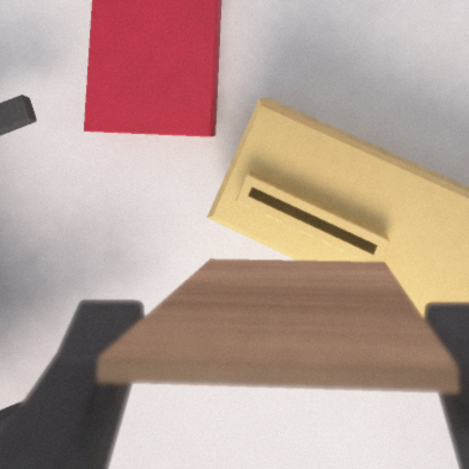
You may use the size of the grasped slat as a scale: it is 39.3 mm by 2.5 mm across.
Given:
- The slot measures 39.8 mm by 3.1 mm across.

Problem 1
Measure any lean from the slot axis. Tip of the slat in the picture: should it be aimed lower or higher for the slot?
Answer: higher

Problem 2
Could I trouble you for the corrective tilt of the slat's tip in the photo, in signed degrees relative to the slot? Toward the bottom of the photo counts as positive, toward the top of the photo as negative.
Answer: -6°

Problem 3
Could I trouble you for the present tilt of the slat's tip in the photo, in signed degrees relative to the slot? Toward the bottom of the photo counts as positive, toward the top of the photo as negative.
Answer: +6°

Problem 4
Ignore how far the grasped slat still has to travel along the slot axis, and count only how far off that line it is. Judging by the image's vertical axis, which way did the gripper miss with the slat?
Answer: Down

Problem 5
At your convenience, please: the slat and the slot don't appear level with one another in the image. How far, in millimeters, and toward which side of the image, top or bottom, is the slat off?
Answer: Toward the bottom, 2.1 mm

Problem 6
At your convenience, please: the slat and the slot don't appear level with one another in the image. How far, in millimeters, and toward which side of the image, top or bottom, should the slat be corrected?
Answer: Toward the top, 2.1 mm

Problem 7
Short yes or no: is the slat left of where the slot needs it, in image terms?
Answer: Yes

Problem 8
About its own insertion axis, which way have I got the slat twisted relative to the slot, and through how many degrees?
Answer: Counterclockwise, through 24 degrees.

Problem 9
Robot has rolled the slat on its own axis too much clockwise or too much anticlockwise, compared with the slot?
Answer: anticlockwise

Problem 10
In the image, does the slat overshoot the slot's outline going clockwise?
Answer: No.
